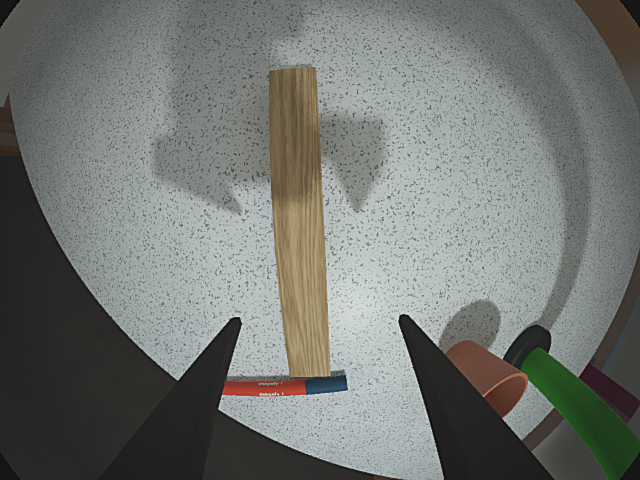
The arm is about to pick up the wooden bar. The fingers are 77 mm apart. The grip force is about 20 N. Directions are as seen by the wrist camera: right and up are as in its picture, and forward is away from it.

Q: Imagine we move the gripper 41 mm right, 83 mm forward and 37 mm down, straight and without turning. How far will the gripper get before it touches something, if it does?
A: About 80 mm
